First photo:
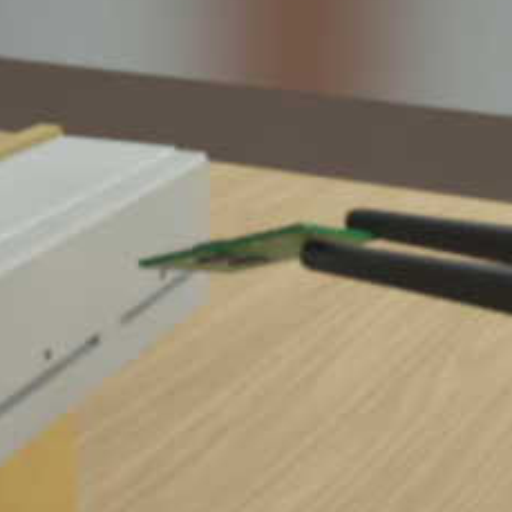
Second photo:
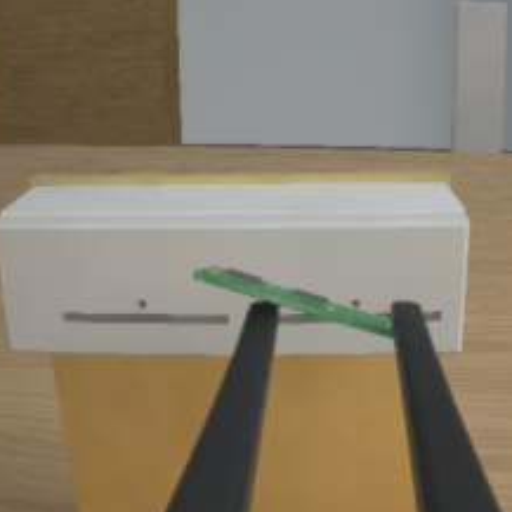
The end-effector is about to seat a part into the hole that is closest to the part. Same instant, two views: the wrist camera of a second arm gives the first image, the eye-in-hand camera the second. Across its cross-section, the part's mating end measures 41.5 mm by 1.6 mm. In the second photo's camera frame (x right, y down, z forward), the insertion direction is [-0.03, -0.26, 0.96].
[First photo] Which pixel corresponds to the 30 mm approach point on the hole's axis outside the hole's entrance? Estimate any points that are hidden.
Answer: (294, 310)
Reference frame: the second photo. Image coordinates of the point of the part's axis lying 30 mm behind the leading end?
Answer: (303, 306)
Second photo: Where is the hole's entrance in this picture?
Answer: (355, 318)
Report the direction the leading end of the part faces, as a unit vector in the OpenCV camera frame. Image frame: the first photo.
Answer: [-0.91, 0.15, 0.39]
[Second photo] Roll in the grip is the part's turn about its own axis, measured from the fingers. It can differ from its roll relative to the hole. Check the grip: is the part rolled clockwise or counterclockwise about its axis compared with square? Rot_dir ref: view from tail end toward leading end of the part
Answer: clockwise
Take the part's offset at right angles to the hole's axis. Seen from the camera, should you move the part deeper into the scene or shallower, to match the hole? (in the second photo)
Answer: Deeper
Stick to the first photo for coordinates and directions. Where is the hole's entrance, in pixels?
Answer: (162, 292)
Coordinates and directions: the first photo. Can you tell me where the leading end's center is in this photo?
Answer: (187, 267)
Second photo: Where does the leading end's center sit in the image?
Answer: (301, 296)
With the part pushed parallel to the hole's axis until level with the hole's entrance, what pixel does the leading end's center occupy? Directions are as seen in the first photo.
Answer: (135, 261)
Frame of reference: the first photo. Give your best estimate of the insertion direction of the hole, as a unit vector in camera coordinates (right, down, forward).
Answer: [-0.94, -0.15, 0.29]
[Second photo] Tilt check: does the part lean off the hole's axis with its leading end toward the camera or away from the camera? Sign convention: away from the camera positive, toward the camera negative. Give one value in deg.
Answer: 18
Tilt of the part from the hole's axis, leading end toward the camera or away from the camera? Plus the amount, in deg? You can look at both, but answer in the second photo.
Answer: away, 18°
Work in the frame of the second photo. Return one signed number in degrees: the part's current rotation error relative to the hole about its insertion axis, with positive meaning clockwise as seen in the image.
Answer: 18
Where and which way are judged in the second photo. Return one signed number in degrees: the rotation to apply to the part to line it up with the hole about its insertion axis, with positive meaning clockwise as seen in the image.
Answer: -18
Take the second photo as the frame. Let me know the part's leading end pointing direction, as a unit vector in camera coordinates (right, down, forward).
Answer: [-0.04, 0.06, 1.00]
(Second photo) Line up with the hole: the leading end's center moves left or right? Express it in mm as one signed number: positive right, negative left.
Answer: 12.1
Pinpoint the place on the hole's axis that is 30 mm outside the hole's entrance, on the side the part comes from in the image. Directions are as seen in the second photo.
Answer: (365, 376)
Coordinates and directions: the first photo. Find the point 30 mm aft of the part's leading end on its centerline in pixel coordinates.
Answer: (324, 236)
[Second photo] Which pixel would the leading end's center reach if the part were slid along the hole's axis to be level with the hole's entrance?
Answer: (301, 278)
